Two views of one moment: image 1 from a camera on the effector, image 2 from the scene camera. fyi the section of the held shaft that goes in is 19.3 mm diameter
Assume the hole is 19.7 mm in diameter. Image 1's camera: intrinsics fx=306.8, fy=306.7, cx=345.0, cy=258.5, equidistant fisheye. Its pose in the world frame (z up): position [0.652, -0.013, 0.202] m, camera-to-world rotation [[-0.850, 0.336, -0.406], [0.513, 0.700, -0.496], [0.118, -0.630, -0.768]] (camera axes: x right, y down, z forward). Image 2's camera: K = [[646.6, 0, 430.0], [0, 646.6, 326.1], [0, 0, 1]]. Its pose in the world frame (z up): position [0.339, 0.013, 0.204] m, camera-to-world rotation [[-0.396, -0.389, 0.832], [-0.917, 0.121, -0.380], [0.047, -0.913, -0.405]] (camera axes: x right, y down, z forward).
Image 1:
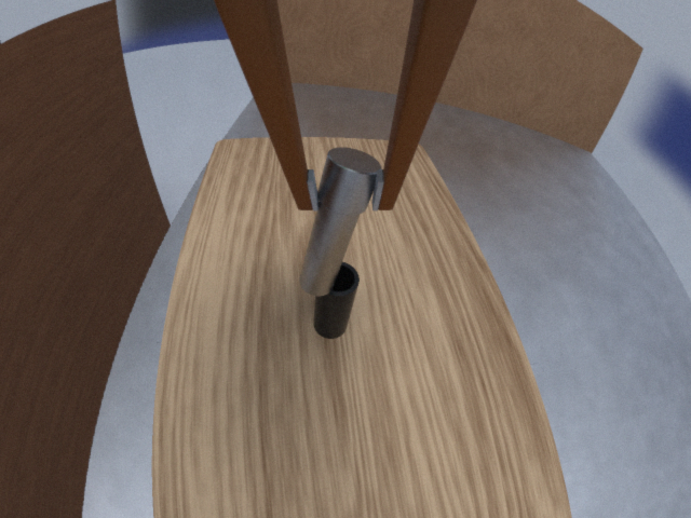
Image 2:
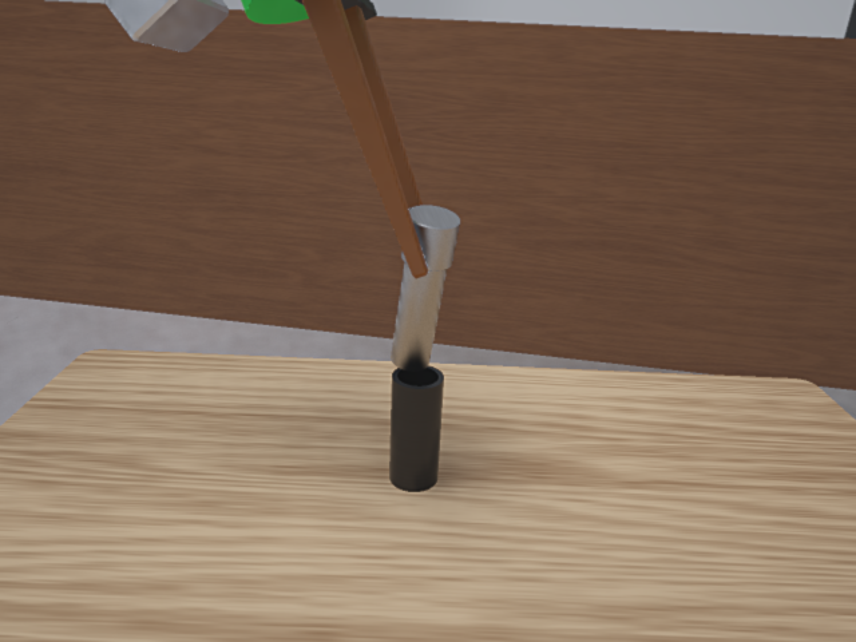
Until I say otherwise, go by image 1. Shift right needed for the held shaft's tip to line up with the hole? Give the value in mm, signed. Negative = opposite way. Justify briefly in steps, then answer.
Tip at x=316, y=282, hole at x=338, y=277
Gap along the axis ≈ 2.1 mm
Pushed straight in, it lands at x=316, y=284
Its miss has a component of 21.1 px left
Scale that way ≈ 1.74 px/mm
Offset = 21.1 / 1.74 = 12.1 mm
Answer: 12.1
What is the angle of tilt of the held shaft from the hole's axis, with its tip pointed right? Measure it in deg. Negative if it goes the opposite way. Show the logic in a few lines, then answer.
Tip at x=316, y=282
50 mm back along its center line: x=338, y=210
If it were straight, that would be at x=321, y=217
The difference has a component of 16.2 px right
At about 2.24 px/mm, that's 16.2 / 2.24 = 7.2 mm
Its top leans asin(7.2 / 50) = 8° that way, so its tip points left
Answer: -8
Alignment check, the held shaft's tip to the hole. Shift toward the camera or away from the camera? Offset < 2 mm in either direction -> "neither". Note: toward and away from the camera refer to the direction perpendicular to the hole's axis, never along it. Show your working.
Image 1: tip at x=316, y=282, hole at x=338, y=277
Image 2: tip at x=410, y=359, hole at x=418, y=376
Let g be the gap along the axis, d the offset away from image 1's camera, and s the offset to the right in image 1
s ≈ -12.1 mm
In image 1 it looks -4.8 mm out along the axis: 0.59 g + 0.81 d + 0.05 s = -4.8
In image 2 it looks 8.1 mm out along the axis: 0.88 g - 0.09 d - 0.47 s = 8.1
Solving: g = 2.1 mm, d = -6.7 mm
Answer: Away
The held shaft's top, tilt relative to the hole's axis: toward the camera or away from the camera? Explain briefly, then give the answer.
Tip at x=316, y=282
50 mm back along its center line: x=338, y=210
If it were straight, that would be at x=321, y=217
The difference has a component of 10.2 px away from the camera
At about 1.5 px/mm, that's 10.2 / 1.5 = 6.8 mm
Its top leans asin(6.8 / 50) = 8° that way, so its tip points toward the camera
Answer: Away
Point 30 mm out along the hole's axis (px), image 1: x=344, y=243
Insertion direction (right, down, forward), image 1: [-0.12, 0.63, 0.77]
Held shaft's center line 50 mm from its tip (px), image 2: x=424, y=270
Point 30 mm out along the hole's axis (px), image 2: x=420, y=318
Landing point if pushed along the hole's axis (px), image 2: x=410, y=363
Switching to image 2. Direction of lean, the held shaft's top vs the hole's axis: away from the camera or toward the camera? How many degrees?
Toward, 10°
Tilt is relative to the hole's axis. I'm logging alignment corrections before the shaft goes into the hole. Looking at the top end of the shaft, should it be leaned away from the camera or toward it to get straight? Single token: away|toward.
away
